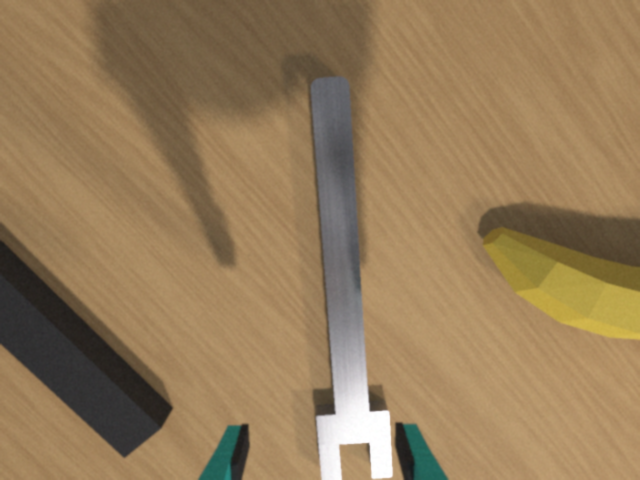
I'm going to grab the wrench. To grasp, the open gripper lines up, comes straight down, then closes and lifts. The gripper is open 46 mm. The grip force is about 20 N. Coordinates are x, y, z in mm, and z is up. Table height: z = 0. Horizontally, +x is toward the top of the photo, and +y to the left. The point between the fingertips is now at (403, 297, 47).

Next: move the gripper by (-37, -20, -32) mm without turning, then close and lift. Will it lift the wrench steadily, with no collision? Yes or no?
No

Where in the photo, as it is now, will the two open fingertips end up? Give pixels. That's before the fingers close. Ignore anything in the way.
(313, 461) and (425, 460)

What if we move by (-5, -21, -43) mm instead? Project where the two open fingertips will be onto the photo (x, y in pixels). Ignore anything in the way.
(316, 376) and (424, 375)

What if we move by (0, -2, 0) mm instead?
(255, 434) and (400, 433)

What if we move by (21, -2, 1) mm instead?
(254, 376) and (405, 375)

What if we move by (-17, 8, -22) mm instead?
(238, 437) and (360, 436)
